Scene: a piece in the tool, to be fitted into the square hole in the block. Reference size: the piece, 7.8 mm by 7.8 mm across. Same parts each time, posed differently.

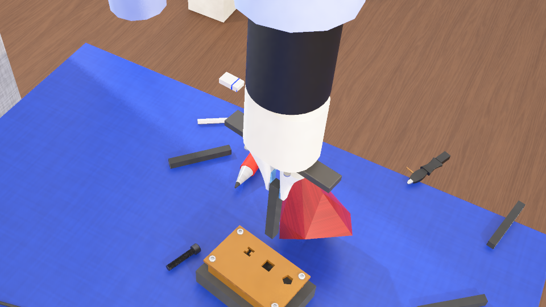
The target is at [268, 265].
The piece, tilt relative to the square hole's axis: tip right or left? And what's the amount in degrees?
0°
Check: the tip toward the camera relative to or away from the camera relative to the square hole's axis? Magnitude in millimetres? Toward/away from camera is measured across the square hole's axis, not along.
0.0 mm
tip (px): [271, 233]
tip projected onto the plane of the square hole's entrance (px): [268, 265]
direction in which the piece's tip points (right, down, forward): [-0.06, 0.65, 0.75]

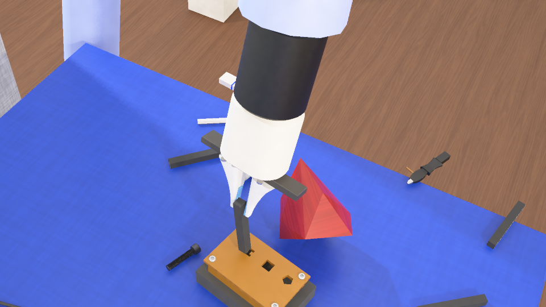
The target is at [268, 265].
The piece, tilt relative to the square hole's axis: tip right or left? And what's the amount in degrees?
right, 6°
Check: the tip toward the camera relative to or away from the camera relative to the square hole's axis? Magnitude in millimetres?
away, 11.7 mm
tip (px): [244, 249]
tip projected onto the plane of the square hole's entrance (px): [244, 252]
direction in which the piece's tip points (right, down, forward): [0.03, 0.68, 0.73]

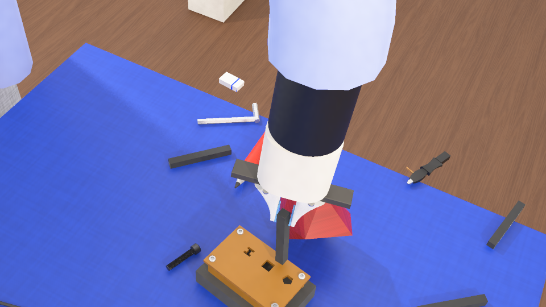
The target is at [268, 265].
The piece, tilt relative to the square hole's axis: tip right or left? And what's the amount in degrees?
right, 3°
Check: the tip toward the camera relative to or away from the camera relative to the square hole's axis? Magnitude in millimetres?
away, 4.1 mm
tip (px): [281, 260]
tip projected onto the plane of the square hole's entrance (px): [281, 263]
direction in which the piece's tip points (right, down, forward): [-0.01, 0.68, 0.73]

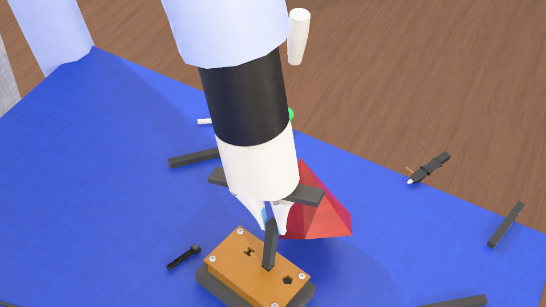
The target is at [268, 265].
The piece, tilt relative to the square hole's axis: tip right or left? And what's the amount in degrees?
0°
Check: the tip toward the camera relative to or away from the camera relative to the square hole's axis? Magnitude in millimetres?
away, 0.1 mm
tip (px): [268, 265]
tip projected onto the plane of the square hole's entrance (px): [268, 265]
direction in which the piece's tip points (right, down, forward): [-0.06, 0.65, 0.76]

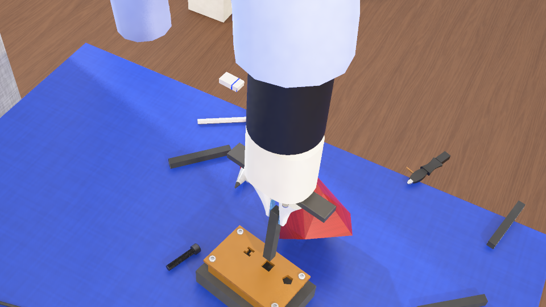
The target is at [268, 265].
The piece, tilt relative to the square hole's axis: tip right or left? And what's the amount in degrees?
left, 2°
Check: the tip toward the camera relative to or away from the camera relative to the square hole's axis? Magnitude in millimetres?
away, 3.5 mm
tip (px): [269, 256]
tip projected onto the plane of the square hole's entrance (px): [268, 262]
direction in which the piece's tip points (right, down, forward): [-0.10, 0.67, 0.74]
